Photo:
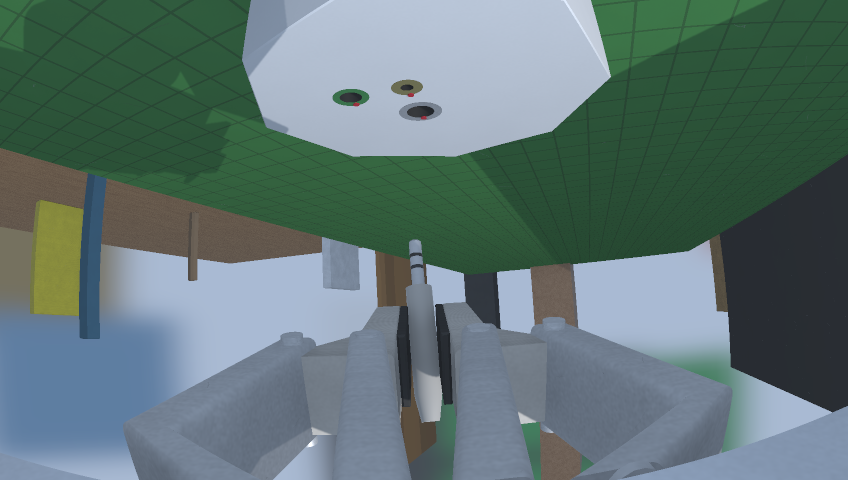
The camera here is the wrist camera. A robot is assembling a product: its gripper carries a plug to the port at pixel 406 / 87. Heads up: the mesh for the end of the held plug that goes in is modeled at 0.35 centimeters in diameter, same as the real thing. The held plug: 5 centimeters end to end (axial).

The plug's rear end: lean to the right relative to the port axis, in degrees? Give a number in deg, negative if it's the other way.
2
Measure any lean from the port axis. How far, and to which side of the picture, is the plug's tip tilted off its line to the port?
2° to the left
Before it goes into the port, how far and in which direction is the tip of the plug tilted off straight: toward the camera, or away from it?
14° away from the camera
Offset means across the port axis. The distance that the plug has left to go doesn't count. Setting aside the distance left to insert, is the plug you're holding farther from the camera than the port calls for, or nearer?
Farther
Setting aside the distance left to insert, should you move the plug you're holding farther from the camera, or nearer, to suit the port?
Nearer
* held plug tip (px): (414, 241)
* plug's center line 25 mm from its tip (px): (422, 327)
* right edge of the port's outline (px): (413, 87)
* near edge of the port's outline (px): (406, 84)
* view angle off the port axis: 61°
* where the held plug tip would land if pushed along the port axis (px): (407, 97)
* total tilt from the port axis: 14°
